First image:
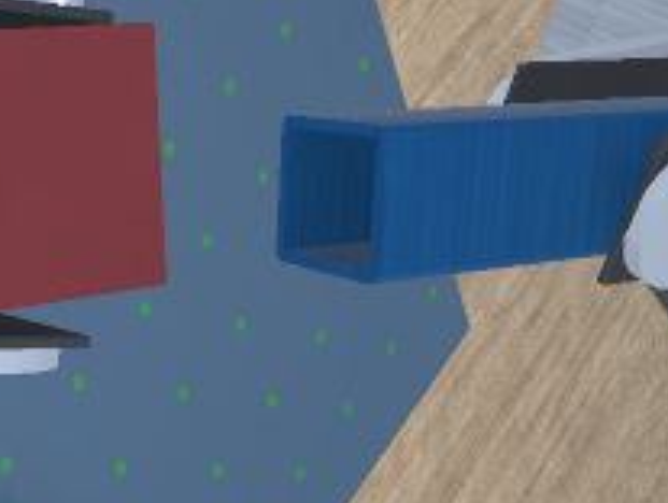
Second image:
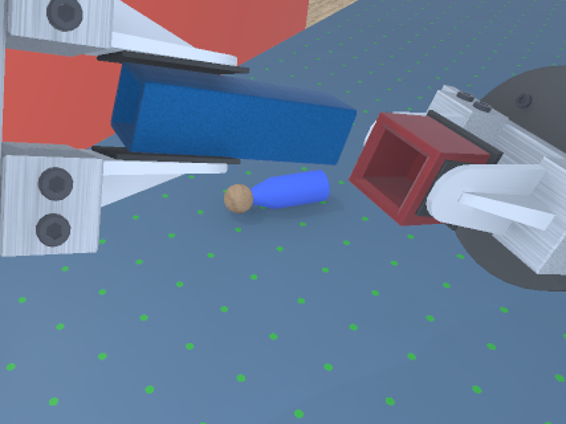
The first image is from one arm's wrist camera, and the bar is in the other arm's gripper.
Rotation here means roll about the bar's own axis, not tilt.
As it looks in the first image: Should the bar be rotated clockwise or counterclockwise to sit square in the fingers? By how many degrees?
19° clockwise

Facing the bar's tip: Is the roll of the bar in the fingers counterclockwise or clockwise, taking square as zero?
counterclockwise

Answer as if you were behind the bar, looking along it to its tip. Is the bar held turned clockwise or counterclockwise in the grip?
clockwise
